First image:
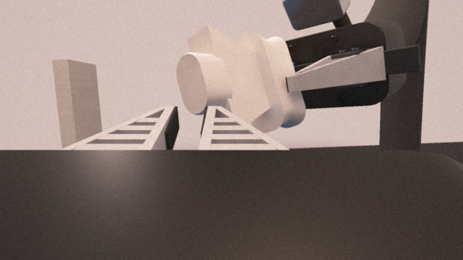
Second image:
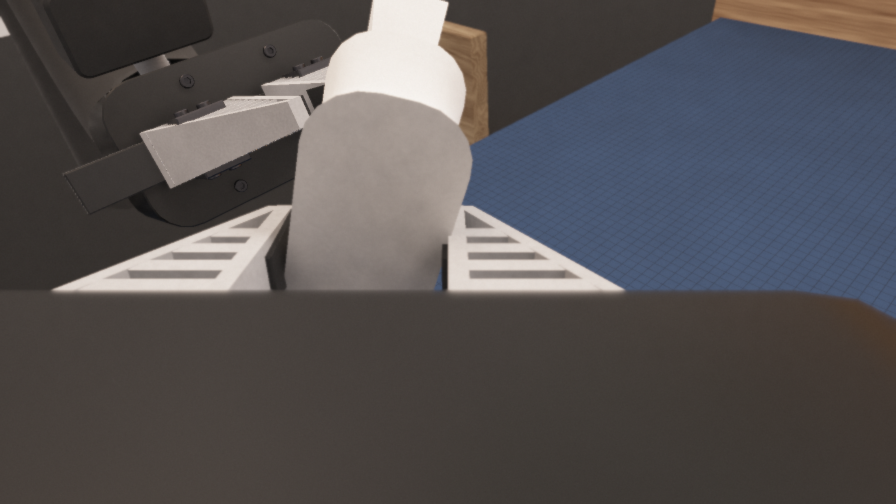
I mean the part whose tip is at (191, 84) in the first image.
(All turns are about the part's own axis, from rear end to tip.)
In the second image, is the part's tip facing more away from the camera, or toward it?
Away
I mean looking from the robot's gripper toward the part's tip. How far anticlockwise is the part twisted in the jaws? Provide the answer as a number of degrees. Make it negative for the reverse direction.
-14
